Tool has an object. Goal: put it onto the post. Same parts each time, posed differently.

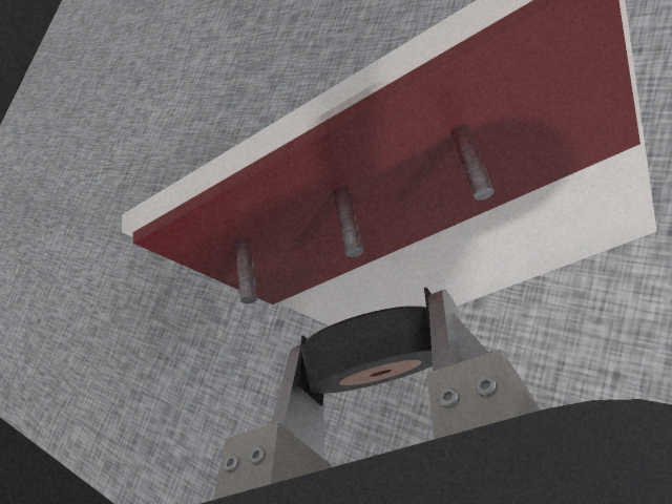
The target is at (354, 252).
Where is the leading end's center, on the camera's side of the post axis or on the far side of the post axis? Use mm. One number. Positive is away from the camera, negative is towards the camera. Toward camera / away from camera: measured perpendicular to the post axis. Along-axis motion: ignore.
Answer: -2.1
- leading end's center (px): (368, 330)

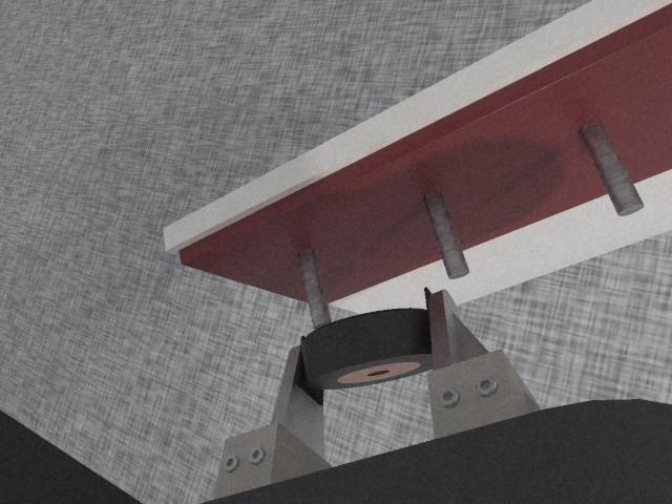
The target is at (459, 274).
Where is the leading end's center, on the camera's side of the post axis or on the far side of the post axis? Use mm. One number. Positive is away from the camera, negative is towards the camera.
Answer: 10.8
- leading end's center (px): (369, 330)

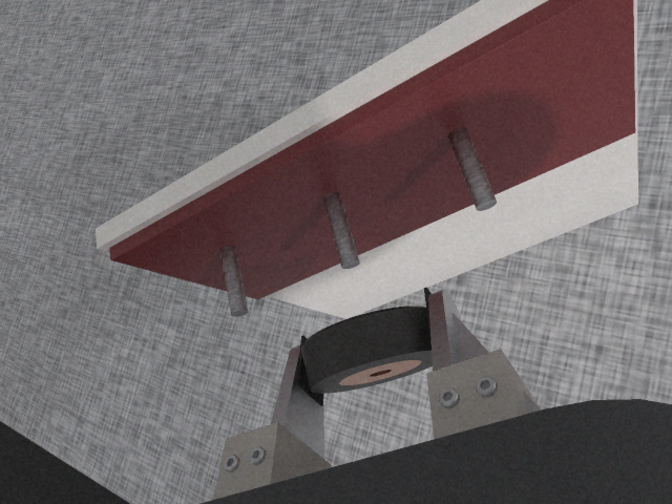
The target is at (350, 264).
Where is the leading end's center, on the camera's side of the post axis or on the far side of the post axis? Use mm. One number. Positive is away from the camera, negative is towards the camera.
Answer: 0.0
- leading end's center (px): (368, 330)

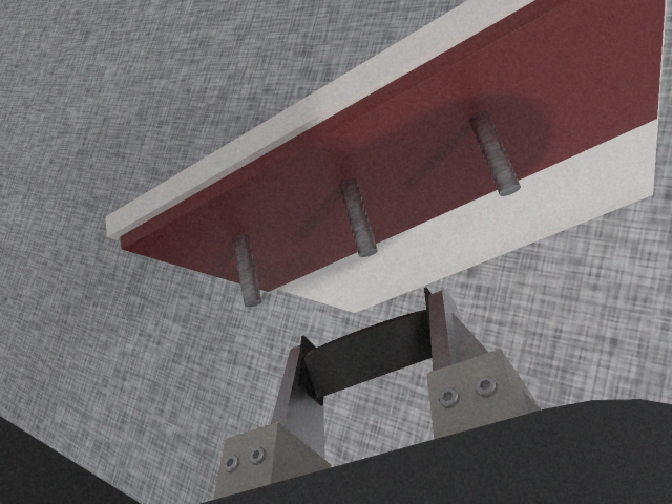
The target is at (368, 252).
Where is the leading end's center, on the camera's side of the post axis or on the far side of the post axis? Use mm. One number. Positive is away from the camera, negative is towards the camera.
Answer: 4.5
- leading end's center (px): (369, 332)

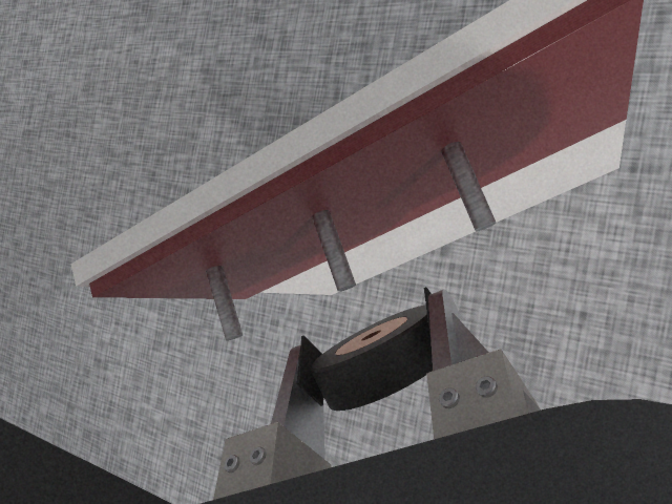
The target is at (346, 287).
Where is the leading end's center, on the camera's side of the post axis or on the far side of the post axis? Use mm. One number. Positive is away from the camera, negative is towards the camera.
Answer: 1.3
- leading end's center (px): (371, 335)

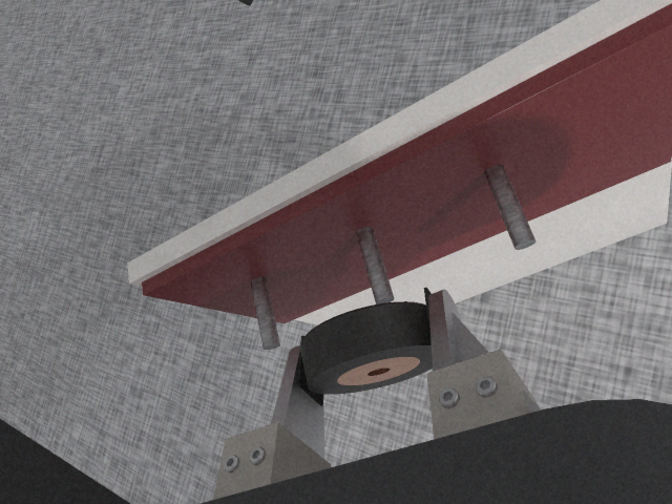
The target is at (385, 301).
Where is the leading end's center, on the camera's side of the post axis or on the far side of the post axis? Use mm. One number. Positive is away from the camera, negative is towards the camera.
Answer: -4.4
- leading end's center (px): (367, 330)

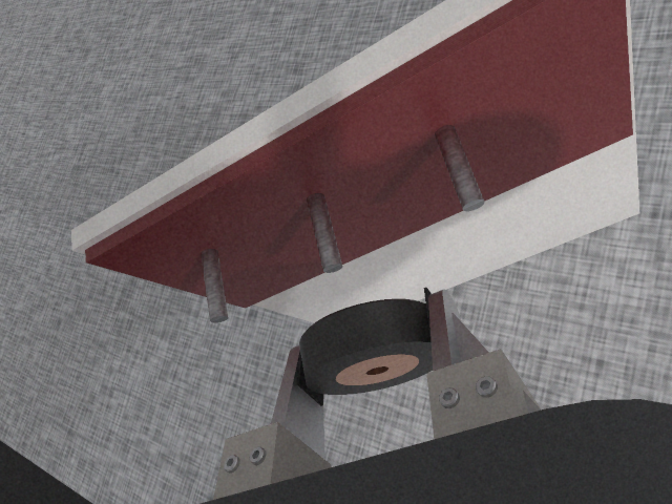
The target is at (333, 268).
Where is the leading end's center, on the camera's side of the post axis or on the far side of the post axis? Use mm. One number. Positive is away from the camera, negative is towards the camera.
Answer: 7.4
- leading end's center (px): (367, 329)

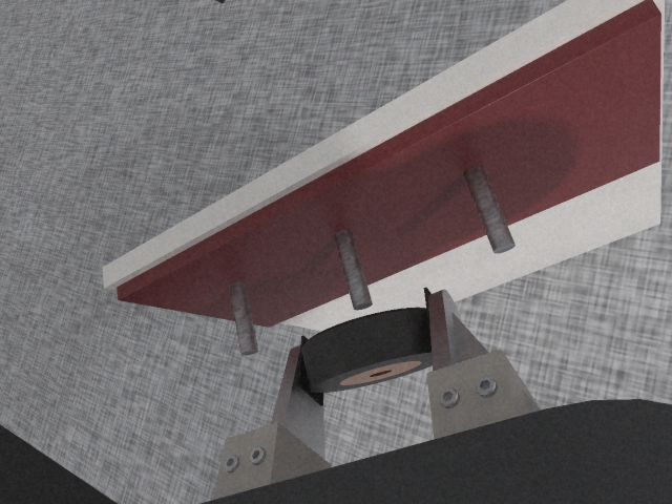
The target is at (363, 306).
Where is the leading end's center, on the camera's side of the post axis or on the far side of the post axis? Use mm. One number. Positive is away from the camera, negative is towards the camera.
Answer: 0.1
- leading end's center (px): (369, 331)
